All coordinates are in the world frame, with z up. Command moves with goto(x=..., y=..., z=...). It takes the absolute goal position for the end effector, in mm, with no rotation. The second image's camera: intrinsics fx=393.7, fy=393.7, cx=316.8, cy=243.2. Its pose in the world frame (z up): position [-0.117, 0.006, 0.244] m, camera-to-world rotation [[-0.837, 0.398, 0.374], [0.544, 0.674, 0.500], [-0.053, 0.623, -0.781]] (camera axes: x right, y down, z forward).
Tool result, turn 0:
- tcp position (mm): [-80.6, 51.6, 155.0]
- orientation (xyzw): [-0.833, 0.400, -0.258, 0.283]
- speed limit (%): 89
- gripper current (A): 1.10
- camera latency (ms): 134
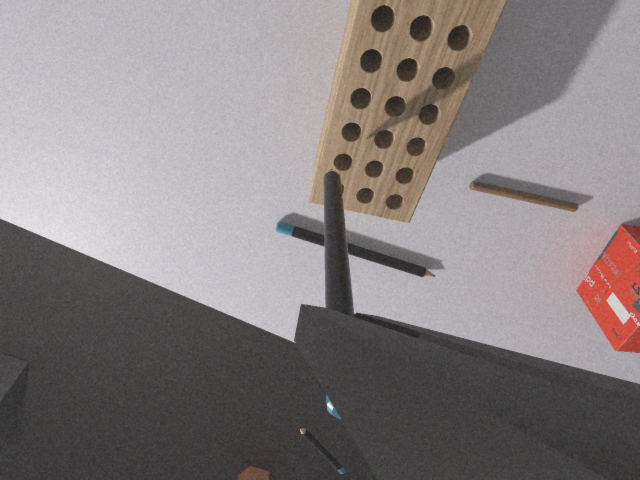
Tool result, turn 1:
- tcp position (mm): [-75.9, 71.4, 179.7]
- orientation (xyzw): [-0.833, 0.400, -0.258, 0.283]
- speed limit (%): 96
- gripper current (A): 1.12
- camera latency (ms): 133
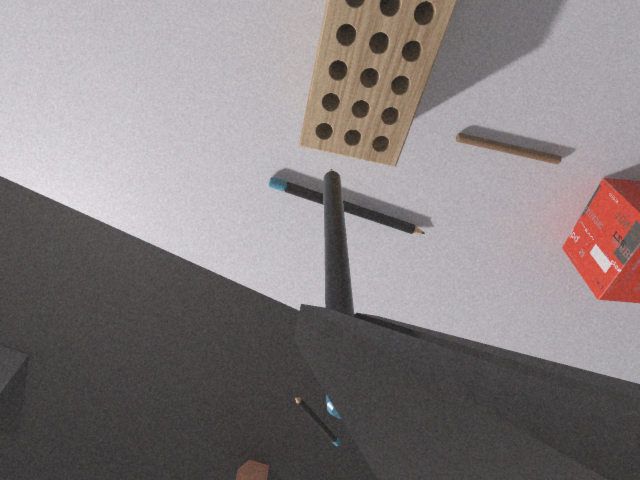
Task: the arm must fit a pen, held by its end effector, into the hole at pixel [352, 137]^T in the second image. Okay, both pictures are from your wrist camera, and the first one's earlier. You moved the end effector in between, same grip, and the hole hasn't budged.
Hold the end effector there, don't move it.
goto(x=-75.9, y=71.4, z=179.7)
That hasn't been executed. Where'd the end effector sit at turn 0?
[-80.6, 51.6, 155.0]
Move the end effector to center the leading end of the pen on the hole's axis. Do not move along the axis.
goto(x=-84.7, y=76.3, z=179.7)
